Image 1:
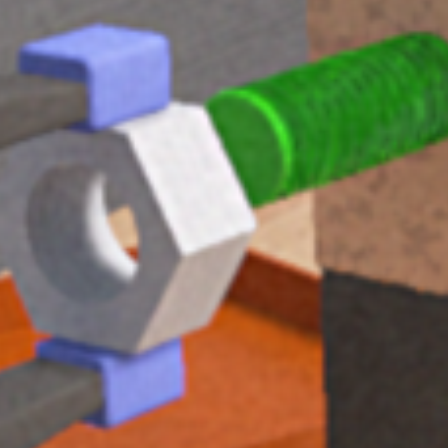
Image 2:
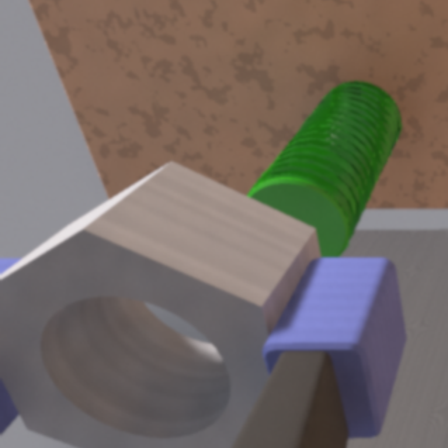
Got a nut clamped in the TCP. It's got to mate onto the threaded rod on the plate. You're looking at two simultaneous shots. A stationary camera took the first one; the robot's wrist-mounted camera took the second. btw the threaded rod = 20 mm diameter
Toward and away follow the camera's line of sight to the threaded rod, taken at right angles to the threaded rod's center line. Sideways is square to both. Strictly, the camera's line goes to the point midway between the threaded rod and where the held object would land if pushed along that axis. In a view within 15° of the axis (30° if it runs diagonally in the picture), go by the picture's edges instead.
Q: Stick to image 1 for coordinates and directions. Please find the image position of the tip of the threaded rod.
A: (237, 151)

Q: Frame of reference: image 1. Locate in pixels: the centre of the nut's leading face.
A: (156, 207)

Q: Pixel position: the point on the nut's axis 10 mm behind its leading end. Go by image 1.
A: (112, 222)

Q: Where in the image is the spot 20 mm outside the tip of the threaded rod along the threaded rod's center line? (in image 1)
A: (152, 180)

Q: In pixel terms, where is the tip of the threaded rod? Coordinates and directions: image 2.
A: (294, 227)

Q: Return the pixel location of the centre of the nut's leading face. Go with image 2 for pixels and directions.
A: (210, 285)

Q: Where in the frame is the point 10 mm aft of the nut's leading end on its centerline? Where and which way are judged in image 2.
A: (170, 332)

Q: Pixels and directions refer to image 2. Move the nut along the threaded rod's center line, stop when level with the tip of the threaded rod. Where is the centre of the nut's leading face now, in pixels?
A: (285, 181)

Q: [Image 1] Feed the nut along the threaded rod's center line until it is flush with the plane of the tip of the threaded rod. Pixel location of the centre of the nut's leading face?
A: (284, 161)

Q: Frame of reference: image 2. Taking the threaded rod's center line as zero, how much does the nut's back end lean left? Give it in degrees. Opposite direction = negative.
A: 3

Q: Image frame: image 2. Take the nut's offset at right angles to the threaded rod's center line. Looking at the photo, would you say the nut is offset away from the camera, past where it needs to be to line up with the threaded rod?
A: No

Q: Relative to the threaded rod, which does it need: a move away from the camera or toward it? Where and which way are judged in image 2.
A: away
